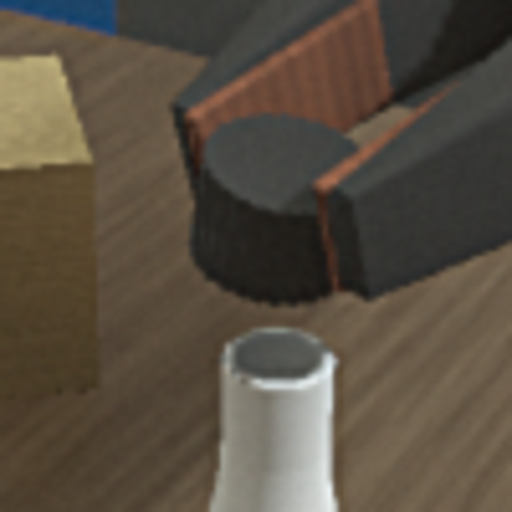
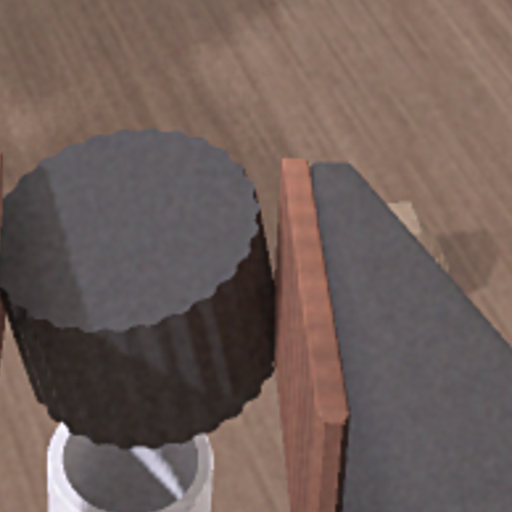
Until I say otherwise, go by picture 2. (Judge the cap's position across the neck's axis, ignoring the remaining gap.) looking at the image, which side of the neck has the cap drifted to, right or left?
right
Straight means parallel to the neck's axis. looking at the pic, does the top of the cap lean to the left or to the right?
left
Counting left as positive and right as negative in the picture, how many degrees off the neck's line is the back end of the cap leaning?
11°
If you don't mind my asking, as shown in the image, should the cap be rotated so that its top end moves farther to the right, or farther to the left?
Its top end should move 11° farther to the right.
